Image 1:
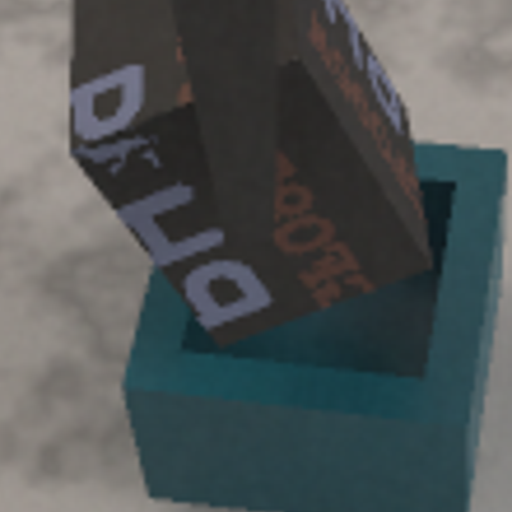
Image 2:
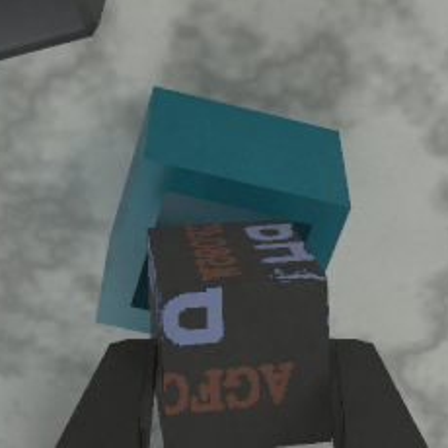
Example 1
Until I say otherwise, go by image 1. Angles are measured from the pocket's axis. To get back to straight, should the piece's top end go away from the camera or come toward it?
Toward

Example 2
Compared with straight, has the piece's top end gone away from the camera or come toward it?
Away

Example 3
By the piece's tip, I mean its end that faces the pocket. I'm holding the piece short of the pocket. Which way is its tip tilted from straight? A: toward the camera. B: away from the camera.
A

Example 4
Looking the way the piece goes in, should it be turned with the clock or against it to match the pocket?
With it

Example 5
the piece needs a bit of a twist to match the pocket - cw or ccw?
cw

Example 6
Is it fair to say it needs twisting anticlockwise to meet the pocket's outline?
No

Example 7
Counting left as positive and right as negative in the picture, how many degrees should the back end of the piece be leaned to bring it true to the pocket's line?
-22°

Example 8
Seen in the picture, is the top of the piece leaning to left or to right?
left
